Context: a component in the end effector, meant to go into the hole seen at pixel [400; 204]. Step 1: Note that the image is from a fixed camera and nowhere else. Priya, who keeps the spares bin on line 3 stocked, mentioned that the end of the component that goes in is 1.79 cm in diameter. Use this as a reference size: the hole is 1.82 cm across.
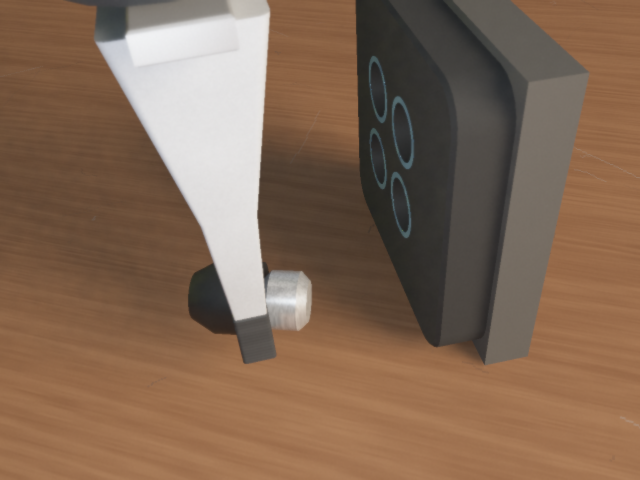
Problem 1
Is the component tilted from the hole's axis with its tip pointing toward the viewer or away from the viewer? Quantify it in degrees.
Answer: Toward, 13.2°
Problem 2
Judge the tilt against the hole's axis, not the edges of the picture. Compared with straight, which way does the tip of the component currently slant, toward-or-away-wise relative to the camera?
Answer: Toward the camera
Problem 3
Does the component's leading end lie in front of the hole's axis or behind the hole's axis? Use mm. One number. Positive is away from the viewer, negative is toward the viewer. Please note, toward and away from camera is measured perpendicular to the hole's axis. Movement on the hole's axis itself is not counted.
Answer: -13.5
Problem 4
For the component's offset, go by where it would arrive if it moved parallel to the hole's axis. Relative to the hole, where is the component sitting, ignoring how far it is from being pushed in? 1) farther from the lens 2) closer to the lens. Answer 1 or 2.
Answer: 2
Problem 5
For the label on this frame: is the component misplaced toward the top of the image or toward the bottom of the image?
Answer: Bottom
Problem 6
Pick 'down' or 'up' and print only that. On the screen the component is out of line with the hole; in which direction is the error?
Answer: down
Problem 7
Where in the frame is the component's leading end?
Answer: (308, 301)
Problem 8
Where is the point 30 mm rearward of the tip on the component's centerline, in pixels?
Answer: (211, 296)
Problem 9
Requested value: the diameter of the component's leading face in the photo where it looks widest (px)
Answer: 42 px
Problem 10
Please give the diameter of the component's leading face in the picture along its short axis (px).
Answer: 5 px
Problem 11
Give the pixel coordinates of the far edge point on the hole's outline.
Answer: (394, 207)
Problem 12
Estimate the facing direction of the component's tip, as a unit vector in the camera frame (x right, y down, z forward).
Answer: [0.99, 0.04, -0.11]
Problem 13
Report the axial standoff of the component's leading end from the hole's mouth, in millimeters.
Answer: 36.4 mm
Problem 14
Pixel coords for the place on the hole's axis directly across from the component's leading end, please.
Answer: (290, 224)
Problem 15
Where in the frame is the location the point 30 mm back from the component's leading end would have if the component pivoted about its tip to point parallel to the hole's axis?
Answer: (209, 320)
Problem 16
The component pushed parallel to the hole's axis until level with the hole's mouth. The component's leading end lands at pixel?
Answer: (425, 278)
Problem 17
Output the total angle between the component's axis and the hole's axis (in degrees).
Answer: 18.5°
